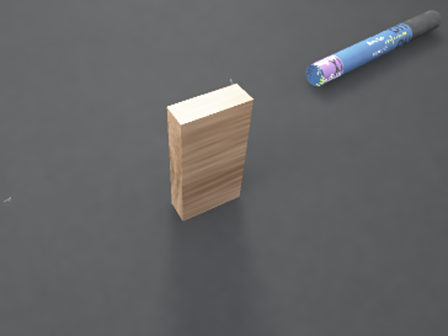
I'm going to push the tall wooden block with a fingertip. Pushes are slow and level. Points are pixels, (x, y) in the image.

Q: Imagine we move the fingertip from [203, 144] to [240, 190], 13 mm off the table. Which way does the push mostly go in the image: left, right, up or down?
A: down

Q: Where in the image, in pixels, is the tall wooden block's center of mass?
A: [207, 157]

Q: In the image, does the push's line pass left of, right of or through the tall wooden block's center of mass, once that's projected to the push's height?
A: Right of it

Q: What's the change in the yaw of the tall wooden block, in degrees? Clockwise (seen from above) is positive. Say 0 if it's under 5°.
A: 63
